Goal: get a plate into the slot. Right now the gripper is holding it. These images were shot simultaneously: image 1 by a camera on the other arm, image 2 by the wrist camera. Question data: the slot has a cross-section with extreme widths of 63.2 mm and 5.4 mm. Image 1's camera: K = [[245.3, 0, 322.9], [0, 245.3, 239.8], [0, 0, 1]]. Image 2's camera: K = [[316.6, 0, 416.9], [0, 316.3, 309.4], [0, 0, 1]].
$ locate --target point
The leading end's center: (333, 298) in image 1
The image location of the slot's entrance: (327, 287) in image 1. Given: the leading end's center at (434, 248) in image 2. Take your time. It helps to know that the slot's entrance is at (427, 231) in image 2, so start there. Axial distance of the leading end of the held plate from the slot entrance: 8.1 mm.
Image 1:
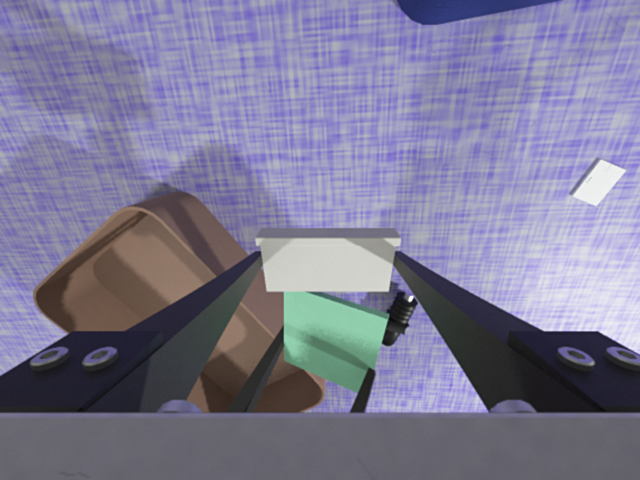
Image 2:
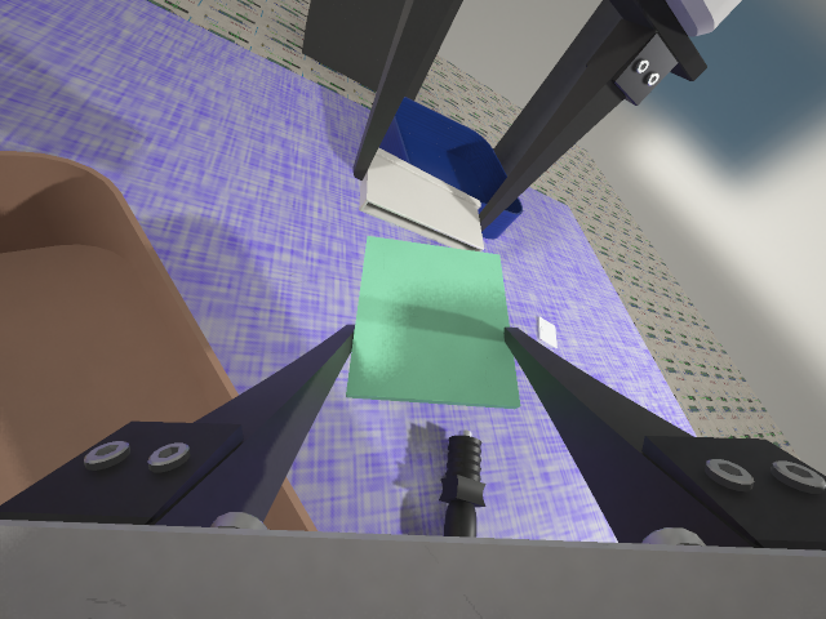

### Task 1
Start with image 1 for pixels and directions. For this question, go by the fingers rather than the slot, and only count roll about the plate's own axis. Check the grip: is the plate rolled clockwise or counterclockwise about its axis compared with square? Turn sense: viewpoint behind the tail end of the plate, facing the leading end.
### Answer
clockwise

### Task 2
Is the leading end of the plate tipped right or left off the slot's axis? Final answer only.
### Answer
right

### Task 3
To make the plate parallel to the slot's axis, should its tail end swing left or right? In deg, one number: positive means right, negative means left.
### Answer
4

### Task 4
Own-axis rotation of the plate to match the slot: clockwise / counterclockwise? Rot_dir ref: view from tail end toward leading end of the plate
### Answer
clockwise

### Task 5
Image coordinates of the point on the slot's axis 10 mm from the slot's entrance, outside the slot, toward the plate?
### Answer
(327, 301)

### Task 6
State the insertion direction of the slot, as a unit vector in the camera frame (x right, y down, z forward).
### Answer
[0.00, -0.88, -0.47]

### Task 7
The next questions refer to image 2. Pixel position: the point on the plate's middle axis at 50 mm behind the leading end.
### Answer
(435, 348)

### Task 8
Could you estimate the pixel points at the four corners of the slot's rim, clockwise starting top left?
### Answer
(368, 202), (481, 249), (473, 255), (362, 210)

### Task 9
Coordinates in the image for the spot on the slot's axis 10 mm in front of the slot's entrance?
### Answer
(428, 248)

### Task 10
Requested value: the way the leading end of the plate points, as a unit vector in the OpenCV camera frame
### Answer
[0.02, -0.87, 0.50]

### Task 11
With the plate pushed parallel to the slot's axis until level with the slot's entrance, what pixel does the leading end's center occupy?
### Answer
(433, 234)

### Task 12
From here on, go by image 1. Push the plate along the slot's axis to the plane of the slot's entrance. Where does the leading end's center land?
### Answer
(334, 287)

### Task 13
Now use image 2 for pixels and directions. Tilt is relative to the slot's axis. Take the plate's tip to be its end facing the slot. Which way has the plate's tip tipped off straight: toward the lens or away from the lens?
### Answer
Away from the lens, by 3°.
